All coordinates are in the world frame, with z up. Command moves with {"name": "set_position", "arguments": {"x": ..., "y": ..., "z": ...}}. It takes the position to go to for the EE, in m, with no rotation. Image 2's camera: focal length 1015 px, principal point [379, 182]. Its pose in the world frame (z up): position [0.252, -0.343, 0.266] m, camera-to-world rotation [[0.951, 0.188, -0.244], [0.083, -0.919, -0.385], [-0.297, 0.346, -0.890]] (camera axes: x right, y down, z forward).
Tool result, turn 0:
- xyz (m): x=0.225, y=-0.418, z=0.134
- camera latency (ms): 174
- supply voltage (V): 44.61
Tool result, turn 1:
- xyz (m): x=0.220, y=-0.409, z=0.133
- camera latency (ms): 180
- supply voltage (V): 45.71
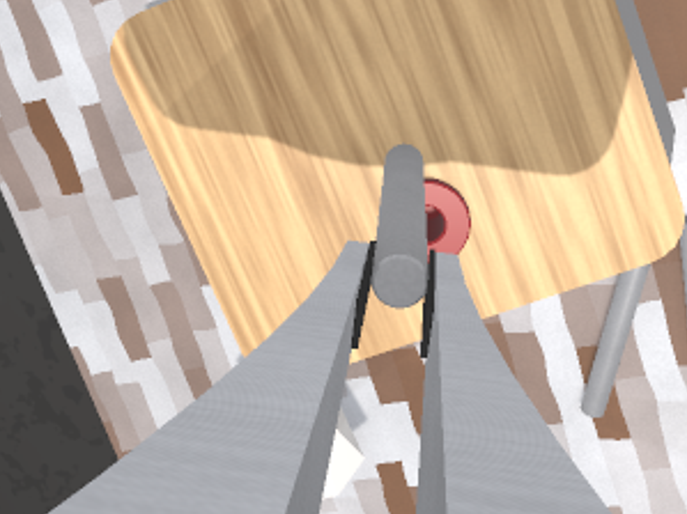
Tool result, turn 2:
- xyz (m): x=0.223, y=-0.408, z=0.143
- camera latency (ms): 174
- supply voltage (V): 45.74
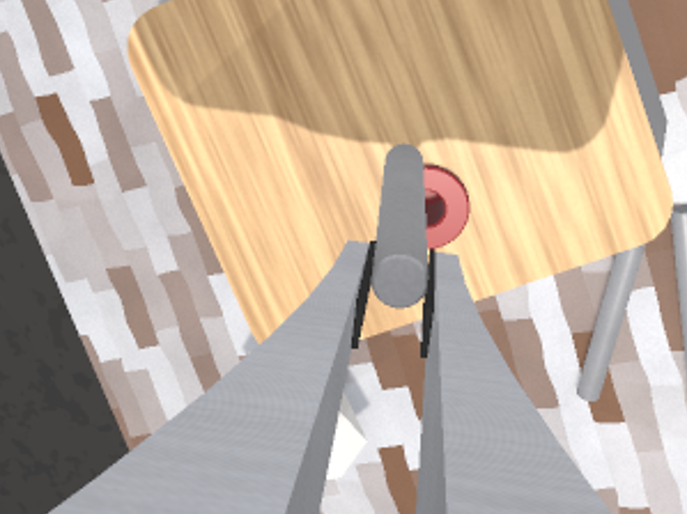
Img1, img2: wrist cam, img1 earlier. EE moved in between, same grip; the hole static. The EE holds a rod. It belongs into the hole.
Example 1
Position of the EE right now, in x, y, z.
x=0.223, y=-0.408, z=0.143
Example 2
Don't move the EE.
{"name": "set_position", "arguments": {"x": 0.223, "y": -0.408, "z": 0.143}}
